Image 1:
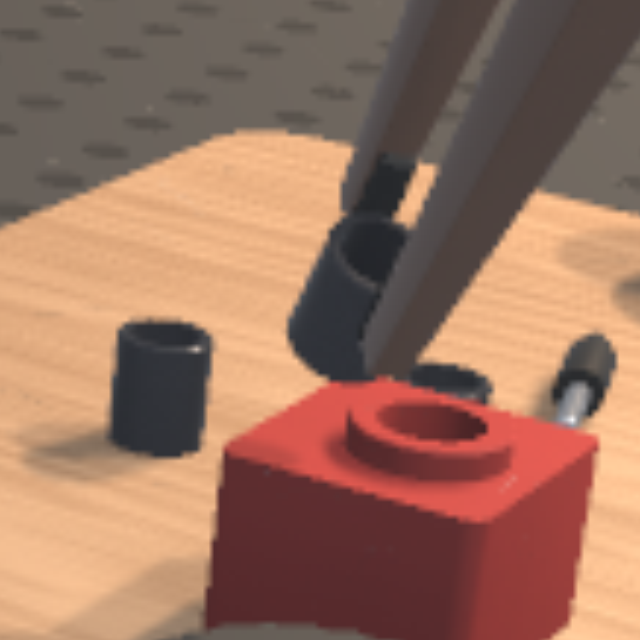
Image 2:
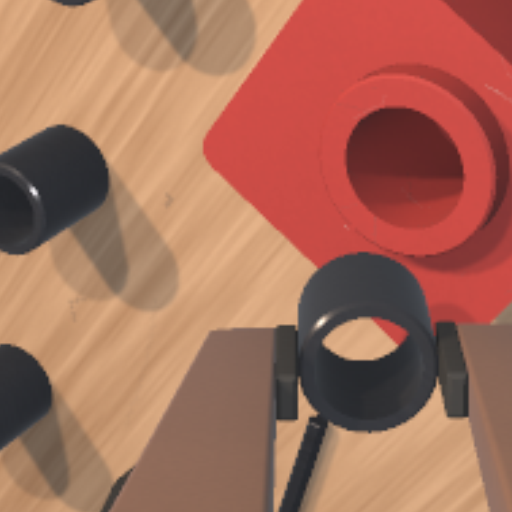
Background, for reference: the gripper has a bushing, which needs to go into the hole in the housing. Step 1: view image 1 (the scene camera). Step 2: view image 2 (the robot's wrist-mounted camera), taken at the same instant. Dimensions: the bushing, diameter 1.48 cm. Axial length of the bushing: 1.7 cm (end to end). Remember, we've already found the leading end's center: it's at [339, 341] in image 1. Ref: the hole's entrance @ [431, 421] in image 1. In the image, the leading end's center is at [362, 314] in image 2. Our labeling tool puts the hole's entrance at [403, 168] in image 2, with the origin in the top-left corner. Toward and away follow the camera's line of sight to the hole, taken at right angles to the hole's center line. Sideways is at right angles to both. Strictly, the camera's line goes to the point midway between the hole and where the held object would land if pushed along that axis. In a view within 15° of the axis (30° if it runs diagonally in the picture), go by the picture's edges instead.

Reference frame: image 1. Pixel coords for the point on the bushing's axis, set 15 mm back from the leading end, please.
[377, 265]
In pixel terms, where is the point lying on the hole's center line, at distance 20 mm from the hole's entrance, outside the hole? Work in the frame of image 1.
[452, 279]
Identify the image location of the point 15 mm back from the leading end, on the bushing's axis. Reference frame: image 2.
[367, 361]
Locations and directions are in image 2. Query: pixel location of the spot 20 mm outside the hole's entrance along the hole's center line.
[323, 233]
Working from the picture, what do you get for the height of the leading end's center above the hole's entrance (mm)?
11 mm
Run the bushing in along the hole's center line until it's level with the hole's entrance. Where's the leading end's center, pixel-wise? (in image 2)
[402, 277]
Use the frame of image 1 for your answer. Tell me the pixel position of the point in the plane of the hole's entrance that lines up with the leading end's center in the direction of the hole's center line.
[329, 417]
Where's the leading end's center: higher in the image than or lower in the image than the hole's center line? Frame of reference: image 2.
lower
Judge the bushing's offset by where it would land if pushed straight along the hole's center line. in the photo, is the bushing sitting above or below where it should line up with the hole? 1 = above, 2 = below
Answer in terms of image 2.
2
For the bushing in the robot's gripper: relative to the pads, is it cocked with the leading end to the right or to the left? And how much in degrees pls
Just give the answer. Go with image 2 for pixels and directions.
0.0°
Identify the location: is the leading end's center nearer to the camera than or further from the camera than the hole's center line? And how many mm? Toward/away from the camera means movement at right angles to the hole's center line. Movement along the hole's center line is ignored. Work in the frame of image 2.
further, 10 mm
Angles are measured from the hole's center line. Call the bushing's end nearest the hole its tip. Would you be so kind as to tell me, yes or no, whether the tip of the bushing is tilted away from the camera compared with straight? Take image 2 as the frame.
Yes
